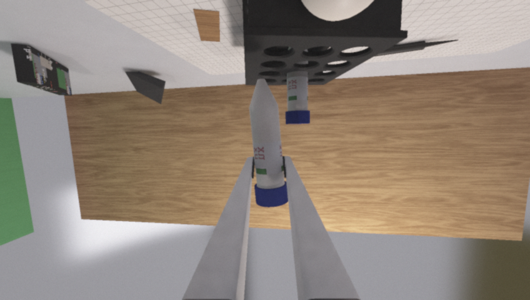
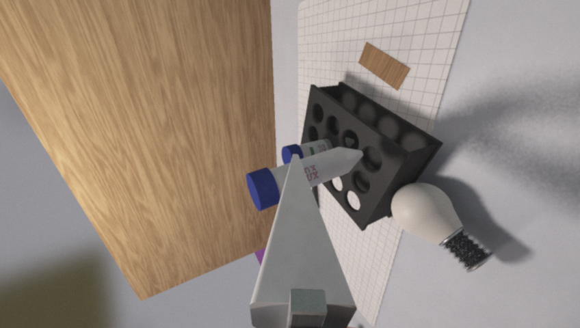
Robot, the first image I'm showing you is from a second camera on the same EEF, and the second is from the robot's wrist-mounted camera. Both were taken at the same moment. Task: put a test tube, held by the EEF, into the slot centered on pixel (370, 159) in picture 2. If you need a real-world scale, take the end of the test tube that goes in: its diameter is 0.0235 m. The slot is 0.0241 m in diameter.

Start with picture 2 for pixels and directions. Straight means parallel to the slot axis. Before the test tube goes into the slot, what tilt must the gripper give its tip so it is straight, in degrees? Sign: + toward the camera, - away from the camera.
-3°
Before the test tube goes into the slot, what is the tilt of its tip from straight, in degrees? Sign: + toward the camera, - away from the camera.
+3°
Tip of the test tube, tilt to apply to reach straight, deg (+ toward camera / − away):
-3°
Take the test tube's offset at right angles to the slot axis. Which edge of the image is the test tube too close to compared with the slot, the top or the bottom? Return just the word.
top
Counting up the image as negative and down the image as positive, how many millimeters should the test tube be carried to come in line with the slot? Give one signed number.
+8.0 mm
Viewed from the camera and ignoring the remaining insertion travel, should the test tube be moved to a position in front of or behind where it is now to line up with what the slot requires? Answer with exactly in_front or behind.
behind
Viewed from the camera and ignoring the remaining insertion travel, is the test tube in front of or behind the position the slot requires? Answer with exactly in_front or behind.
in_front
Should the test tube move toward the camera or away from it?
away
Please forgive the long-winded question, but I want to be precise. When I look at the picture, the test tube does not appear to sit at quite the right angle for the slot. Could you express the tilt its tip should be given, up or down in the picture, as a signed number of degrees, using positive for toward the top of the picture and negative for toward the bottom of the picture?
-3°
